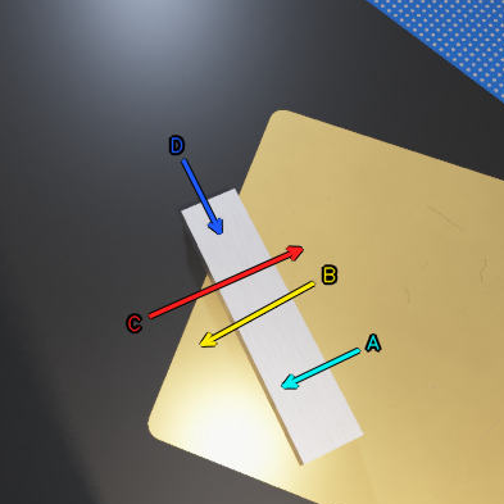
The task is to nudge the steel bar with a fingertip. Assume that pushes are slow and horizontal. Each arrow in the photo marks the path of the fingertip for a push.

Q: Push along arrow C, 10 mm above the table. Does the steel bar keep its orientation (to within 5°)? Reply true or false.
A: false
